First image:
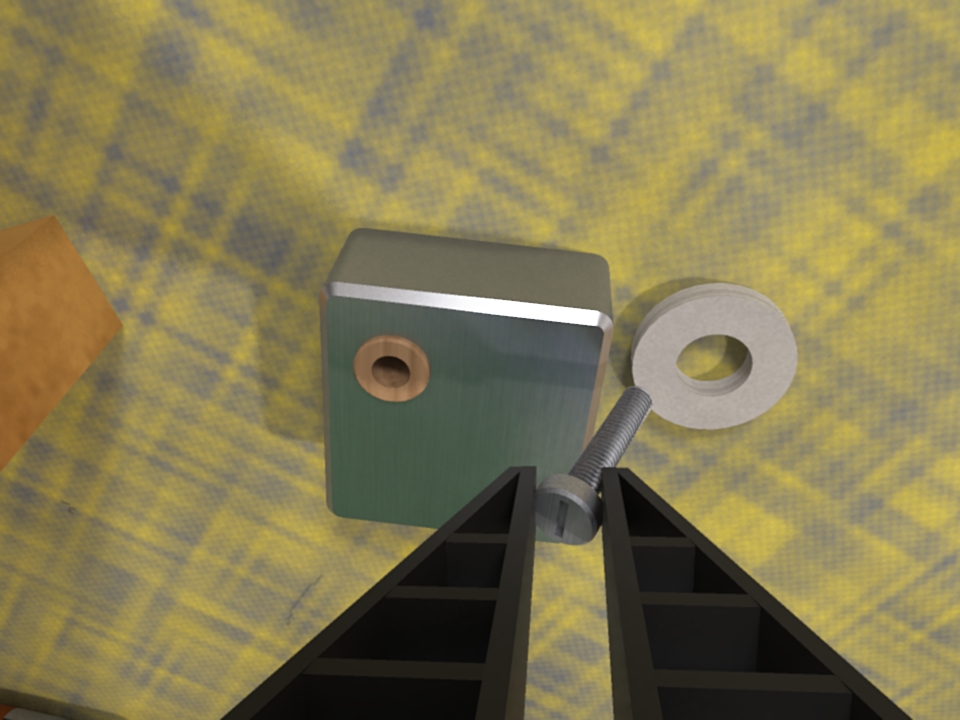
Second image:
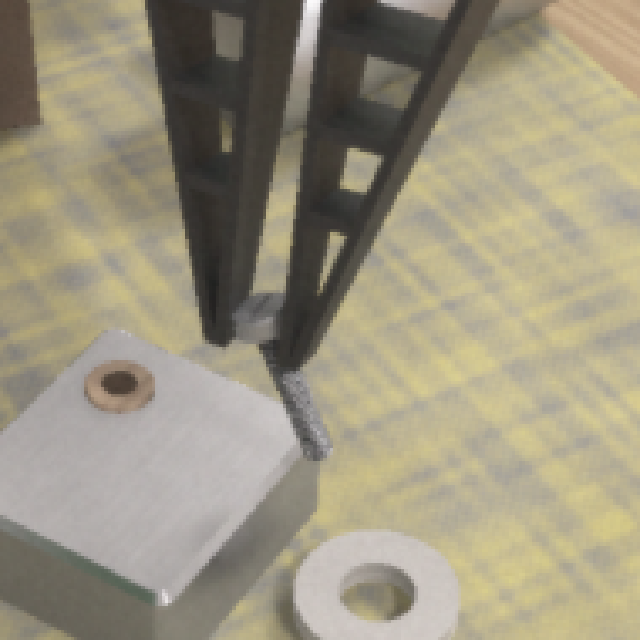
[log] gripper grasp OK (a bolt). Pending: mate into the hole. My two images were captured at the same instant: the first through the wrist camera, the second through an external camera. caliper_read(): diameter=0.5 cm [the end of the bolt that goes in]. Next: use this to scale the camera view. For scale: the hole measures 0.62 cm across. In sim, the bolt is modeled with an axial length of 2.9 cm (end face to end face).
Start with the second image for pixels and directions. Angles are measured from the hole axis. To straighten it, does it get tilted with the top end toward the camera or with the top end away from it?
Top toward
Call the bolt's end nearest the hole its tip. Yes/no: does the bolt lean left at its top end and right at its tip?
yes
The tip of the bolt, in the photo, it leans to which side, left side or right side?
right
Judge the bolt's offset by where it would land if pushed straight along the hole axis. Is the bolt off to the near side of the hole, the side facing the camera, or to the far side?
near
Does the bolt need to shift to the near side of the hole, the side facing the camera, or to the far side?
far
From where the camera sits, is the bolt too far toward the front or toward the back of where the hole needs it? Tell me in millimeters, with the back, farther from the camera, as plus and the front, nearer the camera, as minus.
-19.5 mm
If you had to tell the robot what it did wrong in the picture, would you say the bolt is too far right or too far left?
I'd say it's too far right.
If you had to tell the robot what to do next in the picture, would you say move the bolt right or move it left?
I'd say move it left.
